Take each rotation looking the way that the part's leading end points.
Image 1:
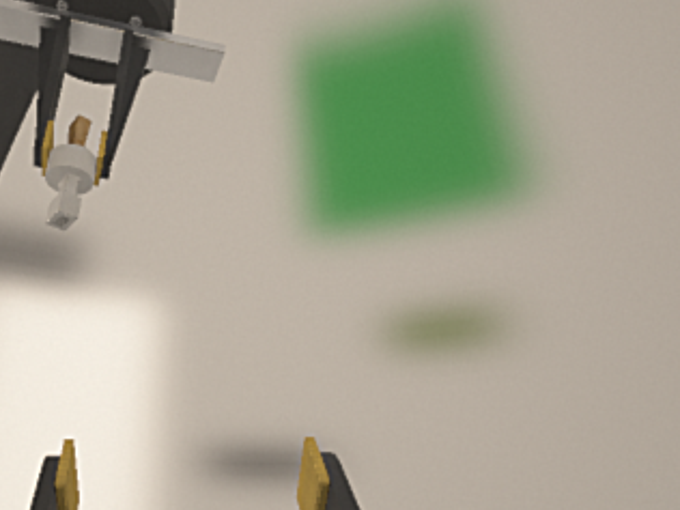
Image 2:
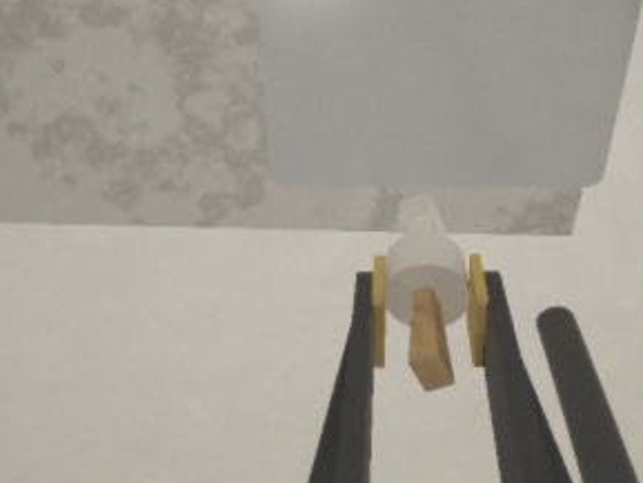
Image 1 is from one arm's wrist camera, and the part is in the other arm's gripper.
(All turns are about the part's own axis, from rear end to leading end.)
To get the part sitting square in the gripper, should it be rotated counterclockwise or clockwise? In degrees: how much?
Clockwise, 22.8 degrees

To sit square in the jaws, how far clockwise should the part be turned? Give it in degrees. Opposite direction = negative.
22.8

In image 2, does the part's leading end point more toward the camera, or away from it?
Away

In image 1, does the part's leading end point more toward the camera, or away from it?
Toward
